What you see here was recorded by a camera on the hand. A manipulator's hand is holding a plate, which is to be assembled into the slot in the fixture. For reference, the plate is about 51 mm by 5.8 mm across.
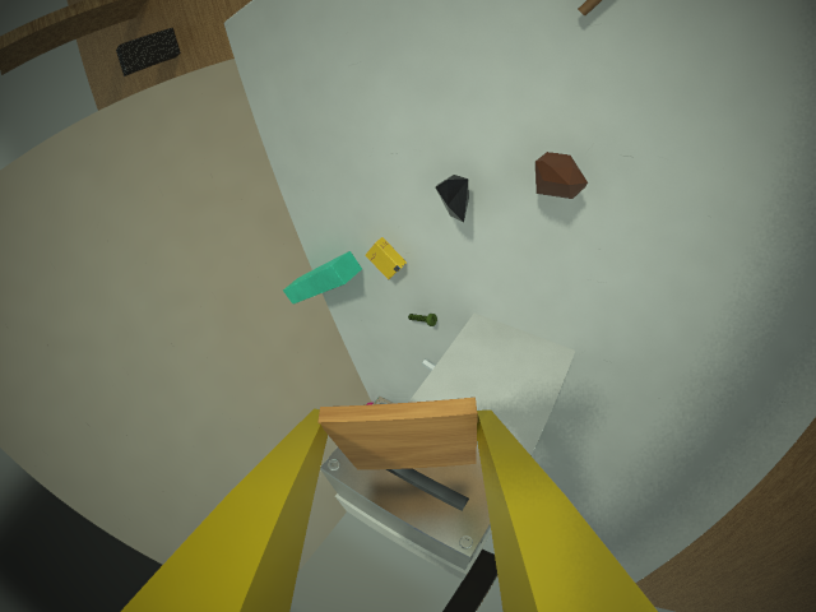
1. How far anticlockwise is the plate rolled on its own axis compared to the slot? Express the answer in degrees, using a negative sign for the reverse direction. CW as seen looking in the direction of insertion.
33
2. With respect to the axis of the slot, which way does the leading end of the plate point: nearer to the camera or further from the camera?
further
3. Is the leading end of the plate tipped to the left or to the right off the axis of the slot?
right
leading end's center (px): (415, 462)
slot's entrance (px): (416, 478)
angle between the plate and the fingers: 63 degrees
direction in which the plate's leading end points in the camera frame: [0.13, 0.67, 0.73]
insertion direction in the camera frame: [0.06, 0.73, 0.68]
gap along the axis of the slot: 17.9 mm
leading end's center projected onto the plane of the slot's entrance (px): (418, 476)
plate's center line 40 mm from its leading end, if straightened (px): (408, 415)
